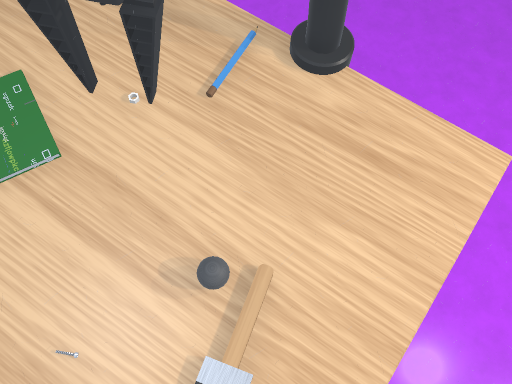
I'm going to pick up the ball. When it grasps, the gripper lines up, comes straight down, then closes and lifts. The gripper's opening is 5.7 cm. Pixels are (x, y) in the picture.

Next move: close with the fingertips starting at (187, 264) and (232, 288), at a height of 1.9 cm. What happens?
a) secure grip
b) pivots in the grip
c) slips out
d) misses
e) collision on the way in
a
